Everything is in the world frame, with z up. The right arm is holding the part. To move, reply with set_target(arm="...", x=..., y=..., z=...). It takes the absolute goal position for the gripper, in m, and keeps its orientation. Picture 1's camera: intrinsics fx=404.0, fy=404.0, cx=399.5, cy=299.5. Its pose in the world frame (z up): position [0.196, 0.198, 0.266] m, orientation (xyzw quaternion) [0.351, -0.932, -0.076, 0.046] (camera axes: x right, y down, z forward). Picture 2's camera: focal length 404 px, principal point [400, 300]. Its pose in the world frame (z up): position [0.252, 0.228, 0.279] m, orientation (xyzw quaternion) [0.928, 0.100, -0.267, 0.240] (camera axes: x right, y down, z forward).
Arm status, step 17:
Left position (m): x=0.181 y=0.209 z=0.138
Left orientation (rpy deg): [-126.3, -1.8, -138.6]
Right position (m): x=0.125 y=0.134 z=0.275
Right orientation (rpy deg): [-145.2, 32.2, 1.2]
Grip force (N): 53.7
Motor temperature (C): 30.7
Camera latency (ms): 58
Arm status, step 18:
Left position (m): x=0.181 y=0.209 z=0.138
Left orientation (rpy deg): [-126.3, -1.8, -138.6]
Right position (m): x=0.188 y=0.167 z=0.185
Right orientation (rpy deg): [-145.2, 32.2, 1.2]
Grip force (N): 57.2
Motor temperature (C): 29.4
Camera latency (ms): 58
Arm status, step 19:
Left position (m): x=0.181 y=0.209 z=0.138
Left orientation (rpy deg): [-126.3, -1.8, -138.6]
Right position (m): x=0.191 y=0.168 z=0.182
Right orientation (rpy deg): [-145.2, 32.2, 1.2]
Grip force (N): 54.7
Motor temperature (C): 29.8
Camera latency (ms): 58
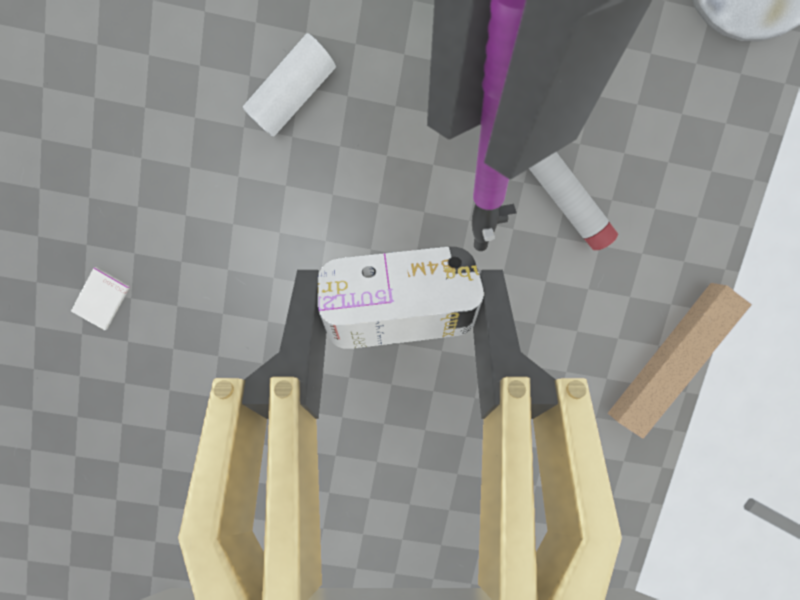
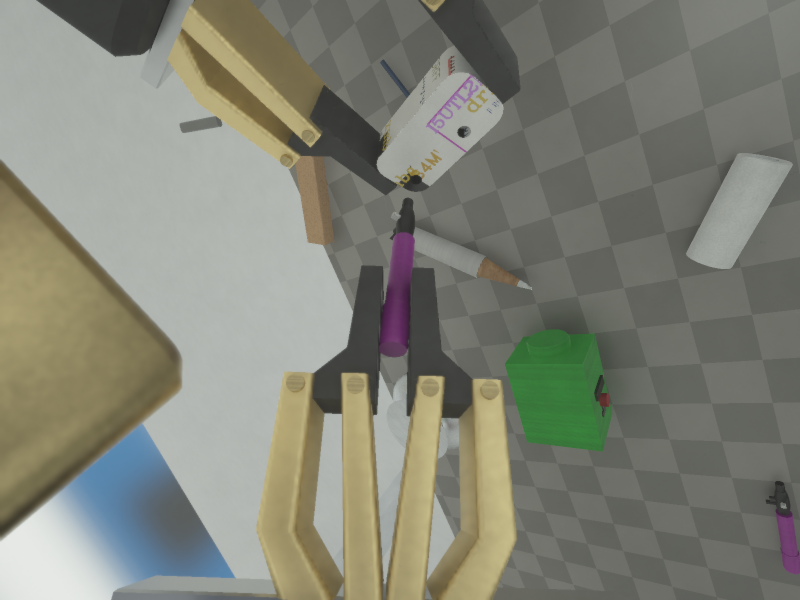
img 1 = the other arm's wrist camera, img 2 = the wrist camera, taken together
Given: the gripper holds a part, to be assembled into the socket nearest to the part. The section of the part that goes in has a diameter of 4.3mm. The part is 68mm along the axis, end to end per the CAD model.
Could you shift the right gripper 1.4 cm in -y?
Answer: set_target(arm="right", x=0.191, y=0.154, z=0.182)
